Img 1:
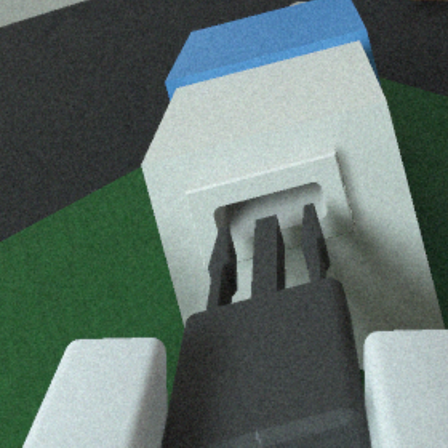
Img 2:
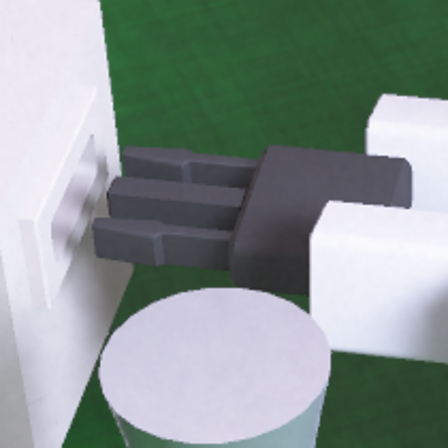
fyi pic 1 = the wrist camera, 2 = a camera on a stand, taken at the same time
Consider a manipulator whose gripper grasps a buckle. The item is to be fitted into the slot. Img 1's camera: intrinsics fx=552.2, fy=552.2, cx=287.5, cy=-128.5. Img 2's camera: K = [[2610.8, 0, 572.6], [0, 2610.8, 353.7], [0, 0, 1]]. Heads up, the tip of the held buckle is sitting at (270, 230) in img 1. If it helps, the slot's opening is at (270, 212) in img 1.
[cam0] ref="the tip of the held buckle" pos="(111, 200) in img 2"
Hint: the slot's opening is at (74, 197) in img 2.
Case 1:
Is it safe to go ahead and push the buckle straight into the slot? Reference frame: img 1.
Yes. It's lined up and straight, so slide it straight in.

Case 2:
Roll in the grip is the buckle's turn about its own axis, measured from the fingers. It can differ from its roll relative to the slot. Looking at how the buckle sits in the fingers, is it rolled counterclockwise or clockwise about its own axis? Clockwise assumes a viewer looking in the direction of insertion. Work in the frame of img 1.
counterclockwise

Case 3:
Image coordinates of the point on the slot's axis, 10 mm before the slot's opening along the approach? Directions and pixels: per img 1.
(269, 247)

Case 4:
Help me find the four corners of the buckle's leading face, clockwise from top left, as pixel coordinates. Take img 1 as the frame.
(218, 228), (313, 202), (321, 233), (226, 258)

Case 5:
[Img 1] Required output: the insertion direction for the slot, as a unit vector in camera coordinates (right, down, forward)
[-0.01, -0.02, 1.00]

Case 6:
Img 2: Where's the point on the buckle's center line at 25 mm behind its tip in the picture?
(281, 218)

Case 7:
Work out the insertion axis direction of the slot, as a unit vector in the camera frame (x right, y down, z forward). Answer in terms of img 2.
[-0.99, -0.11, 0.09]

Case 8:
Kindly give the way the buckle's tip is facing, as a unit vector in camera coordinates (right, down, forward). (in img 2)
[-0.99, -0.10, 0.08]

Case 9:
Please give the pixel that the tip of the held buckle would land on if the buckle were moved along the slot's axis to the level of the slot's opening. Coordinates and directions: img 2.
(74, 197)

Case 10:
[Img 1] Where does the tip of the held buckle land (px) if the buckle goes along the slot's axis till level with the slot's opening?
(270, 212)
